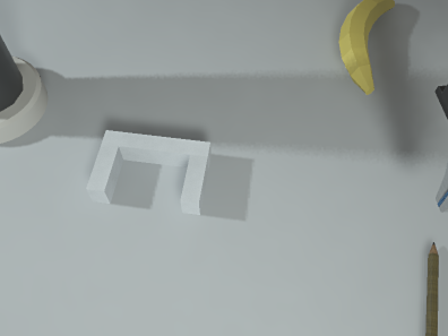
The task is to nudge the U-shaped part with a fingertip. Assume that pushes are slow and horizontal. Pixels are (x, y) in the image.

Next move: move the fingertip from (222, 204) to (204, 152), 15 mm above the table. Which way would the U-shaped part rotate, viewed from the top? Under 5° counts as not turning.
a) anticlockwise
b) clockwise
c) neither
a

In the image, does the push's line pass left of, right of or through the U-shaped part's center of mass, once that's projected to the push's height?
Right of it

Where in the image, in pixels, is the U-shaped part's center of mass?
(154, 164)

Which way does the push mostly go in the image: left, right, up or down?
up
